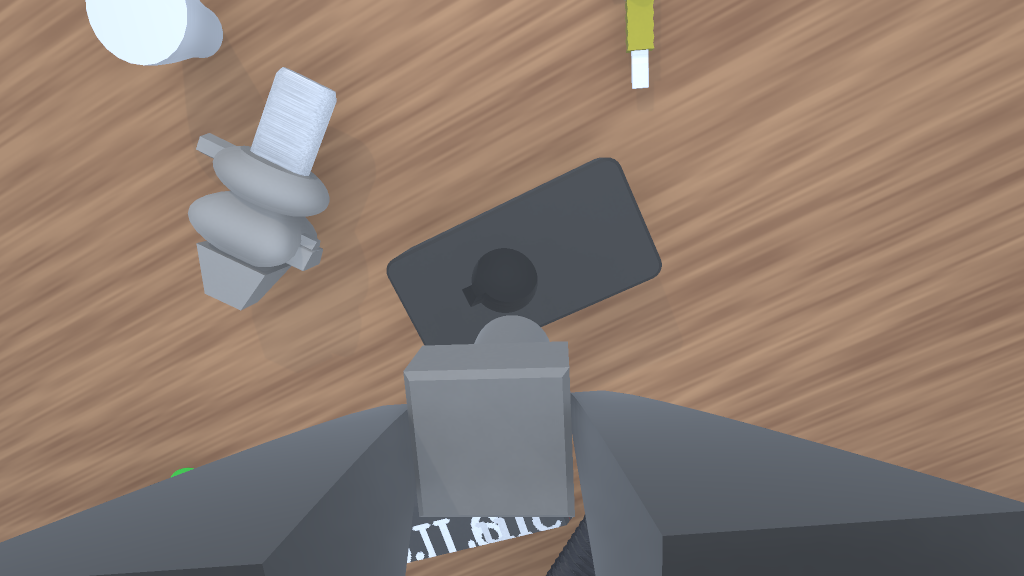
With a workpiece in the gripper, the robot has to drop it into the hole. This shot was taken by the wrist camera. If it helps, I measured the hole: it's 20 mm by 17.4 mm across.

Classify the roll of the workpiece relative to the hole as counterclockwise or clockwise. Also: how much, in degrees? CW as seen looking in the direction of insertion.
clockwise, 22°
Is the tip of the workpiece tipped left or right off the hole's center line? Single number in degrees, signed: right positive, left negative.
1
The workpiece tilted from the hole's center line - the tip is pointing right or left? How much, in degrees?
right, 1°
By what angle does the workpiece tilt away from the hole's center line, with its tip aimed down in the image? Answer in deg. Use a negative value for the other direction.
0
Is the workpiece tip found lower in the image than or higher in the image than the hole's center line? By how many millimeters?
lower, 8.5 mm
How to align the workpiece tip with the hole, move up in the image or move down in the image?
up
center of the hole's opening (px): [504, 281]
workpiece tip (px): [513, 350]
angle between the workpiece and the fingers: 7°
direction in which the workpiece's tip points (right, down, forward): [0.08, -0.22, 0.97]
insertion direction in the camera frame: [0.07, -0.23, 0.97]
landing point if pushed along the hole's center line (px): [520, 312]
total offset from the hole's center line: 9.4 mm
